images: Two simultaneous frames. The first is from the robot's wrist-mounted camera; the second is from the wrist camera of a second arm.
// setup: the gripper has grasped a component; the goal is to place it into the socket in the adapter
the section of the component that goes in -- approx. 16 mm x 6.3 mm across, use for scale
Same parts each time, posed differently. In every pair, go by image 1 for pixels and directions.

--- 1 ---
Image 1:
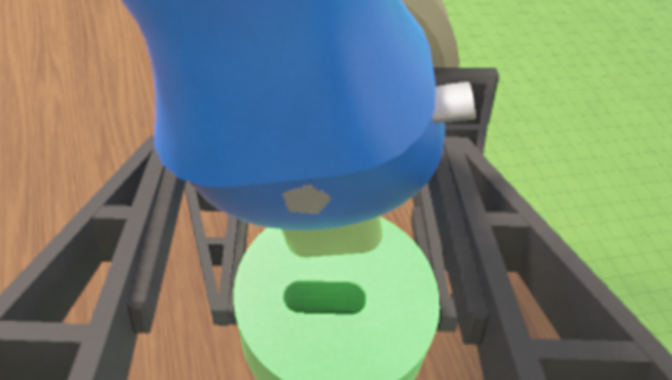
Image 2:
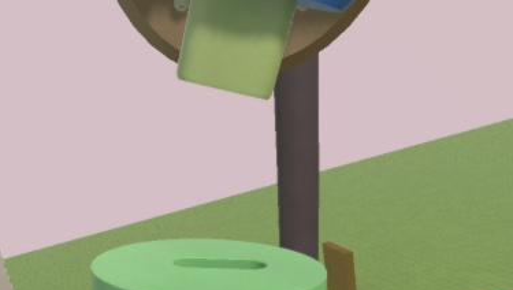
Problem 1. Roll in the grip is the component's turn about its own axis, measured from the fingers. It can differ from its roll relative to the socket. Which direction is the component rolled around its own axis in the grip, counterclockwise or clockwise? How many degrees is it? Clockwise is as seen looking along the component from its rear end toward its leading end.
0°
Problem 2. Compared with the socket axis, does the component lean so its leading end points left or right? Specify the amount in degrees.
right, 12°
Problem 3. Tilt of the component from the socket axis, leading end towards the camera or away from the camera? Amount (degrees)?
towards, 4°
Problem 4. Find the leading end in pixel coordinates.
(334, 240)
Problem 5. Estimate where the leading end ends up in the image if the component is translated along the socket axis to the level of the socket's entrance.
(329, 309)

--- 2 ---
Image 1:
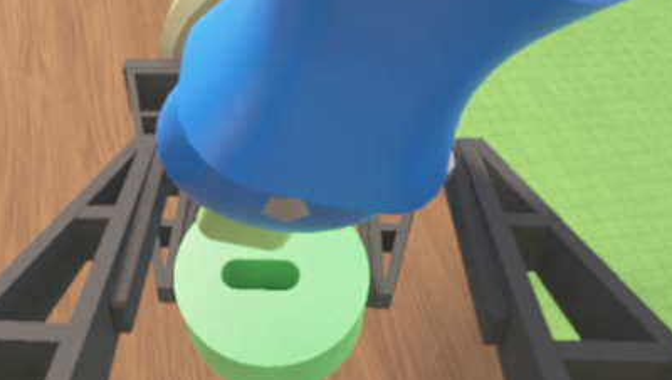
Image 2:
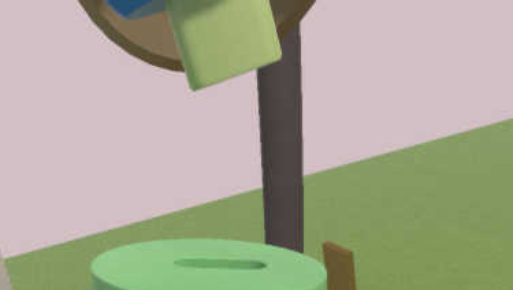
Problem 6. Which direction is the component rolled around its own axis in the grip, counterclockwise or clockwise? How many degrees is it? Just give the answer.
0°
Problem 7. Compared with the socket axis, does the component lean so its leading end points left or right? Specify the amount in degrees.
left, 19°
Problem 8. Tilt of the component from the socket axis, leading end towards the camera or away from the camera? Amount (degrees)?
away, 3°
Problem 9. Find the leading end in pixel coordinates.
(241, 230)
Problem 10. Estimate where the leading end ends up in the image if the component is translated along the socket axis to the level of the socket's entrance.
(252, 304)
